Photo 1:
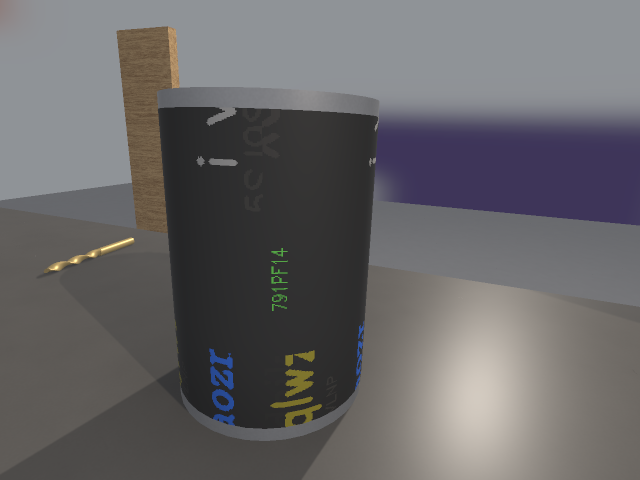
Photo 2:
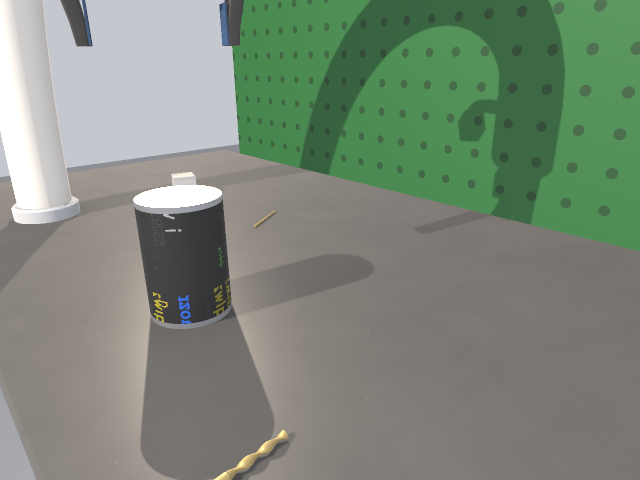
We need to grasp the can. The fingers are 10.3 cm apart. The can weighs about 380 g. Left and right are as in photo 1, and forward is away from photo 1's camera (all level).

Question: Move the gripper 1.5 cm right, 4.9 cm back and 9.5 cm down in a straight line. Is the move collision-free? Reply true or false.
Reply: true
